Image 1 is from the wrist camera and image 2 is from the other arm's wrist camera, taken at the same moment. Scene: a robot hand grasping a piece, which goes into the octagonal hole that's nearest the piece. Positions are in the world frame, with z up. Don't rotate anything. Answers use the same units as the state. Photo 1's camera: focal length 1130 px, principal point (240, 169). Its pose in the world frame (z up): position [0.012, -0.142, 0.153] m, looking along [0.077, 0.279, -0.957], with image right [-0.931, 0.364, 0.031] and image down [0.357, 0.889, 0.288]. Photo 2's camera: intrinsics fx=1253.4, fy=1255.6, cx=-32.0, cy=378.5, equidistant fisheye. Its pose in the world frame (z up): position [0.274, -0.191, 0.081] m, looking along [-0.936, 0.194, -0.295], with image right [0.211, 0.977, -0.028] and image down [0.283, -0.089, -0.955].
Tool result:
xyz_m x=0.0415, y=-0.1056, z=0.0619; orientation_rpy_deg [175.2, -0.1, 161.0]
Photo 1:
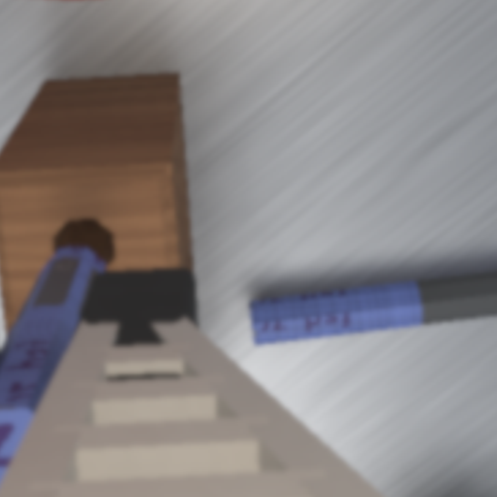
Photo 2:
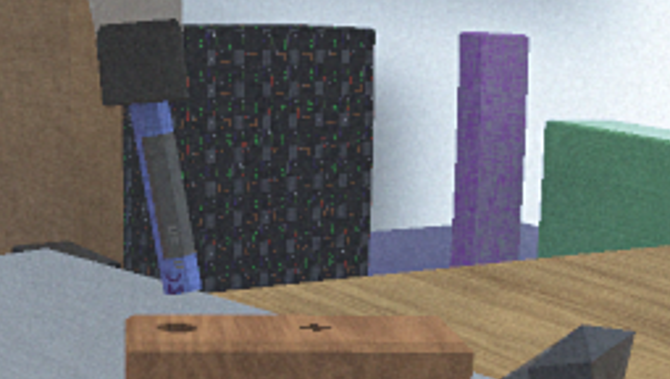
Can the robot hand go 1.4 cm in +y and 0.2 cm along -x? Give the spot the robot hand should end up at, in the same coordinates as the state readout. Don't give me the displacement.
x=0.0395, y=-0.0916, z=0.0619
